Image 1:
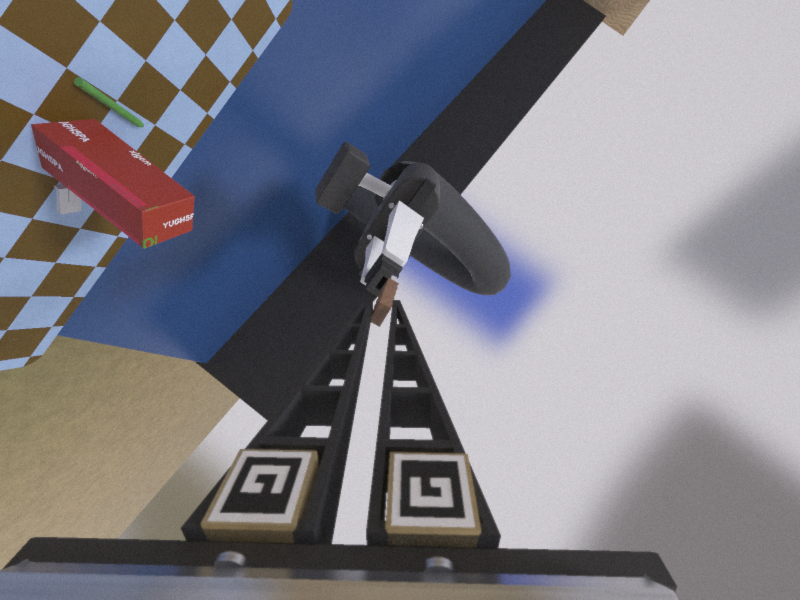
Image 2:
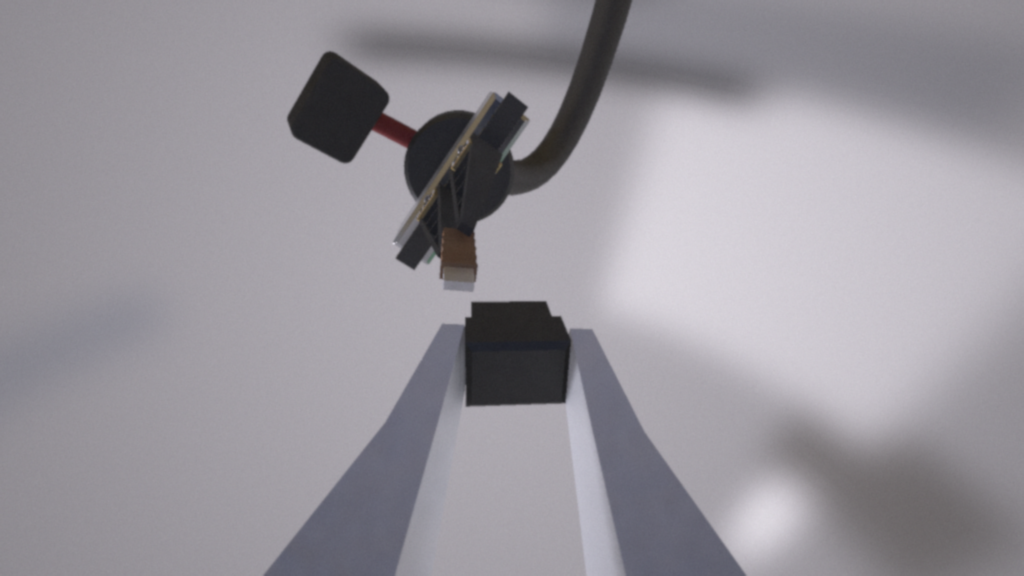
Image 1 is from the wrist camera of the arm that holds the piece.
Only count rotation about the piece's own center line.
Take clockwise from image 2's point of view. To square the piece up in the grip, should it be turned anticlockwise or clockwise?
Clockwise
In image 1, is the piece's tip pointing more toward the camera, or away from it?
Away
